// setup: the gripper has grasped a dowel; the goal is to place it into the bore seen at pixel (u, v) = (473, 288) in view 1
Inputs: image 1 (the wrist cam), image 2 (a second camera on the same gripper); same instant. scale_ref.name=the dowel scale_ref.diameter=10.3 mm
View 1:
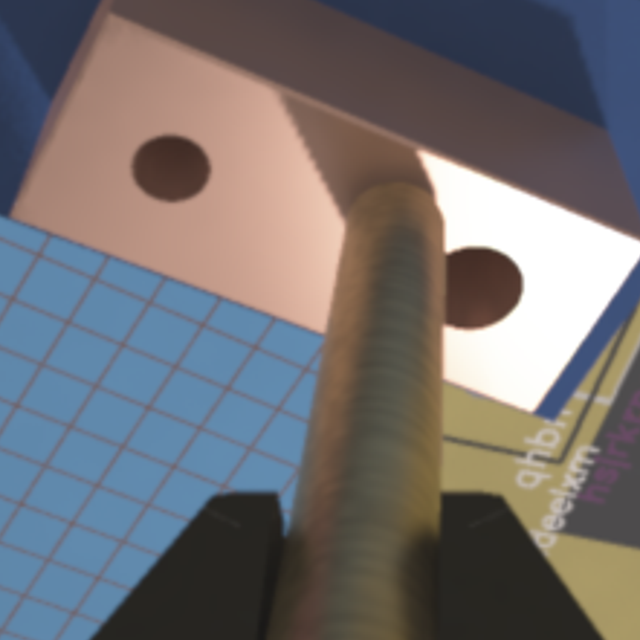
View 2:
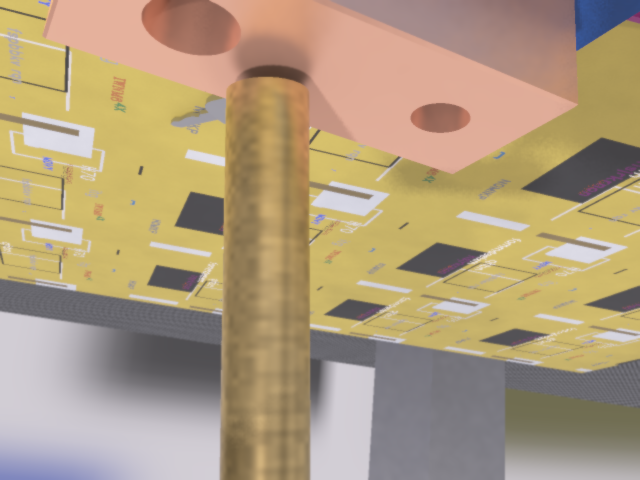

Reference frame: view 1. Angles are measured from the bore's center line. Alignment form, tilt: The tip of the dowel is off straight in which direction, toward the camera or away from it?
The tip is off straight by 11° away from the camera.

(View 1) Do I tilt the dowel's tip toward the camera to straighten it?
Yes.

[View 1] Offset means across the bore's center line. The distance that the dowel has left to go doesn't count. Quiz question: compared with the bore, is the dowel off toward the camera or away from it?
Toward it

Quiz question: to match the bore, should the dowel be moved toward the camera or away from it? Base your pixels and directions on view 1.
Away from it

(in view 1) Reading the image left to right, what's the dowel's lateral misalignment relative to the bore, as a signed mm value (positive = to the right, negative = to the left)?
-7 mm

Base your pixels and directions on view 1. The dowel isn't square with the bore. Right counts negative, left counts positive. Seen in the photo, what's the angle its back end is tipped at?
4°
